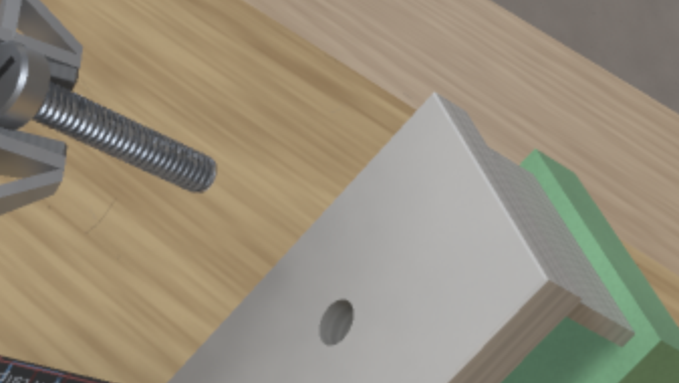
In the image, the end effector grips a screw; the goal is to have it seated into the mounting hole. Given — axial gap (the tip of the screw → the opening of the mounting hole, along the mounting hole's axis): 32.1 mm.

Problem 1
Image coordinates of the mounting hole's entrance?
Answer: (336,322)
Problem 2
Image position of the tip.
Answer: (203,175)
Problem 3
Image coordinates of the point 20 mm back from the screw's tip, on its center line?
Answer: (104,130)
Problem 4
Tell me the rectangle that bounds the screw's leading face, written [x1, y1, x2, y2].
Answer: [188, 156, 217, 194]
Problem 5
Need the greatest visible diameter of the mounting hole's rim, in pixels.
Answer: 49
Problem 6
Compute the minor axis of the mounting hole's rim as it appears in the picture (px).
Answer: 30
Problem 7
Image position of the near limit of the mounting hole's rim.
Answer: (349,329)
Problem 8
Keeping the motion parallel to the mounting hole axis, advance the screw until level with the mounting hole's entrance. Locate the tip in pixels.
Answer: (356,256)
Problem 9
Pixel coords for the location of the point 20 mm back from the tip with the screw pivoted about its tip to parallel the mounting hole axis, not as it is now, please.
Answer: (96,119)
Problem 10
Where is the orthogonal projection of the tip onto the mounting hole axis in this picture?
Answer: (179,244)
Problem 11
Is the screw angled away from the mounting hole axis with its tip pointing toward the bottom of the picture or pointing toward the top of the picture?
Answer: up
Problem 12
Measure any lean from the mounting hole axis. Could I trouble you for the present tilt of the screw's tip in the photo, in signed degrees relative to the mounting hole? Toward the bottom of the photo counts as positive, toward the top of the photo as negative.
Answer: -2°
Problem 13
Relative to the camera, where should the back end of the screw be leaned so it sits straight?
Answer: Away from the camera
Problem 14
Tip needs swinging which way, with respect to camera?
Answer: Toward the camera.
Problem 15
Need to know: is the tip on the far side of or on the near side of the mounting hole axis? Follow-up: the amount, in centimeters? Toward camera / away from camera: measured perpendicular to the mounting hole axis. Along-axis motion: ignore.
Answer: 0.28 cm to the far side
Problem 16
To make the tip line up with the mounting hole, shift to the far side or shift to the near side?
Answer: near side
